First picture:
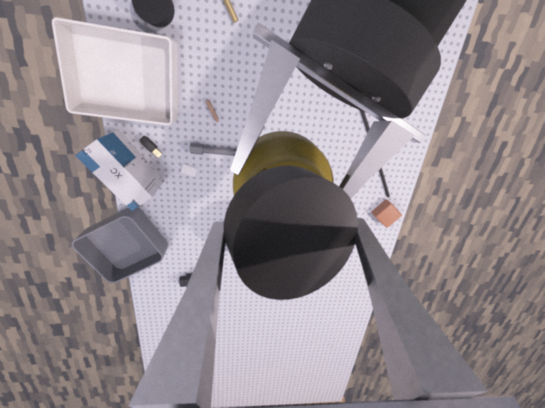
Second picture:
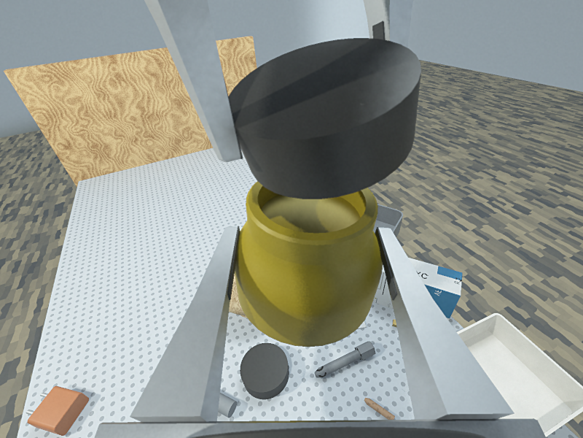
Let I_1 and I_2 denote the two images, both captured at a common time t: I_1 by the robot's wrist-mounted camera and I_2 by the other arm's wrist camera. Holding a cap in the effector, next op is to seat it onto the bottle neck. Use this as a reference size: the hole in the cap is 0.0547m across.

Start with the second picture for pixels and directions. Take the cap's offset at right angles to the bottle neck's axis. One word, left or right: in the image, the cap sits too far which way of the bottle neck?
right

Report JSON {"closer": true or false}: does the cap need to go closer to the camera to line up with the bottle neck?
{"closer": true}

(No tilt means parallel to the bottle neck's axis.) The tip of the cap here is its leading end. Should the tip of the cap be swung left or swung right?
It should be swung left.

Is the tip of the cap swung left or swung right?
It's swung right.

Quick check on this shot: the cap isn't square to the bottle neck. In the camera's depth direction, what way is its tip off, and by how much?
Away from the camera, 12.1°

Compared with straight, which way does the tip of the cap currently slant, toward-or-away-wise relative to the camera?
Away from the camera
